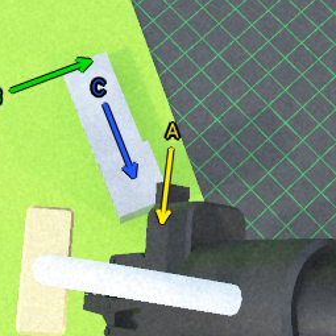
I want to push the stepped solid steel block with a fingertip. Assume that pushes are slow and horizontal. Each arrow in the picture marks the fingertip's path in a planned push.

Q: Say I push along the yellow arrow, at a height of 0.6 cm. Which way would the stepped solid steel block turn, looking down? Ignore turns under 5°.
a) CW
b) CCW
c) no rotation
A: a
